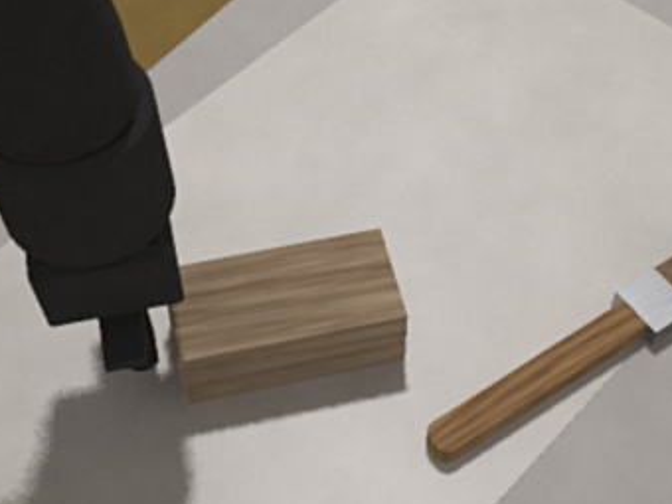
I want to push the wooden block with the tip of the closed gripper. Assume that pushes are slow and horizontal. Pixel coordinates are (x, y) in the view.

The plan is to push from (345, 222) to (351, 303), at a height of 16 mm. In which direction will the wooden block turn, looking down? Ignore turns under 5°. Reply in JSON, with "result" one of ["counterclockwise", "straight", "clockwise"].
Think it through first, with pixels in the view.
In the view, it goes mostly down.
The center of mass is at (285, 315). Projected to the push's height, it's at (286, 319).
The push's line passes right of the center of mass.
Pushing down, right of the center of mass, turns it clockwise.
Answer: {"result": "clockwise"}
